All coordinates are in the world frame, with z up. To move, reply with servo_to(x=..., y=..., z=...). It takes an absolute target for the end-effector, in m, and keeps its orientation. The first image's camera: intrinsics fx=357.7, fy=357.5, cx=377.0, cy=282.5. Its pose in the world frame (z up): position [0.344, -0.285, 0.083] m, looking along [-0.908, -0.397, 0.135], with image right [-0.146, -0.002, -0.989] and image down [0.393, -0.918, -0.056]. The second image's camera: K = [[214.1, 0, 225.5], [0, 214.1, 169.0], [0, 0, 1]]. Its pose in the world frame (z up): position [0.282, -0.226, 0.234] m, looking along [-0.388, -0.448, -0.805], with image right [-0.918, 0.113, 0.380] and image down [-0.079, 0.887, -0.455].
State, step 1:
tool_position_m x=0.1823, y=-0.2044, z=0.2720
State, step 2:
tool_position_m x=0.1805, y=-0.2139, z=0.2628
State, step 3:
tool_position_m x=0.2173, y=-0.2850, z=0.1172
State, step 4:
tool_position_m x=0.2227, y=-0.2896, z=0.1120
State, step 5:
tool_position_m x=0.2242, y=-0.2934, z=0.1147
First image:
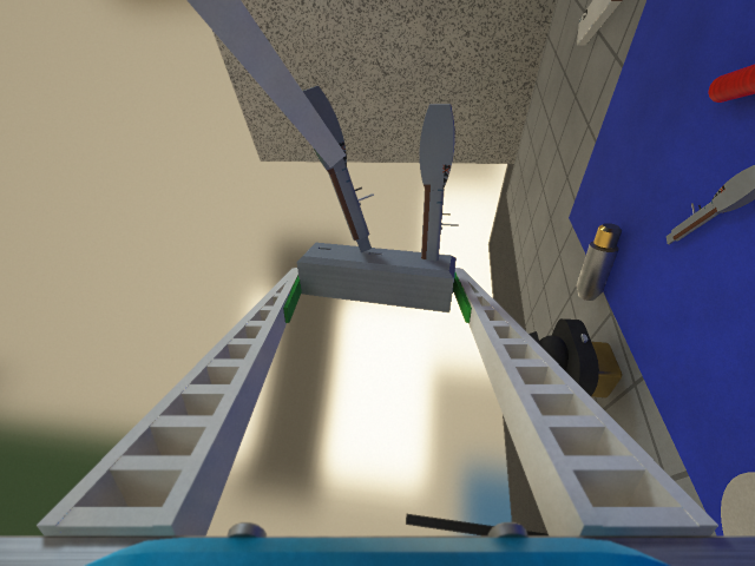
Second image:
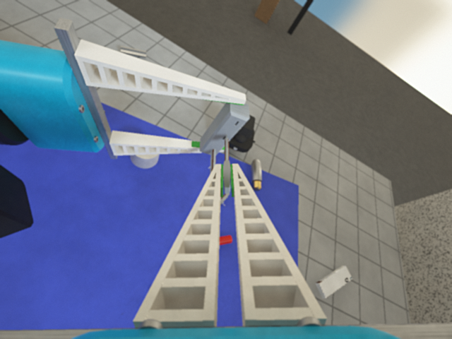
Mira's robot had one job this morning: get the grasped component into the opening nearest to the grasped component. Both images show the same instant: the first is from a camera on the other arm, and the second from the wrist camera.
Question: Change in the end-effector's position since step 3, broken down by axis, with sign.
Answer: x=0.0069, y=-0.0084, z=-0.0025
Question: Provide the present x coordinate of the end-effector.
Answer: 0.2242 m
